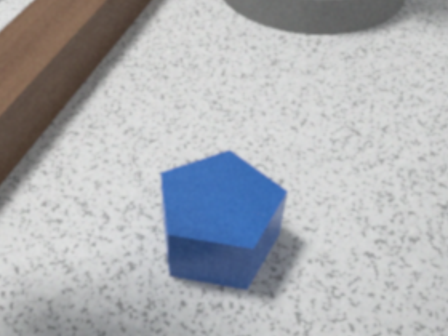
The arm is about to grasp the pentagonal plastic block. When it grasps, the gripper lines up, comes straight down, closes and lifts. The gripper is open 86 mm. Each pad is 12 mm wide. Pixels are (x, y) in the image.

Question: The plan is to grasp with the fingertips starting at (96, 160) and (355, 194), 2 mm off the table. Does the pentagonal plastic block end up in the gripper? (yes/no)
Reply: no
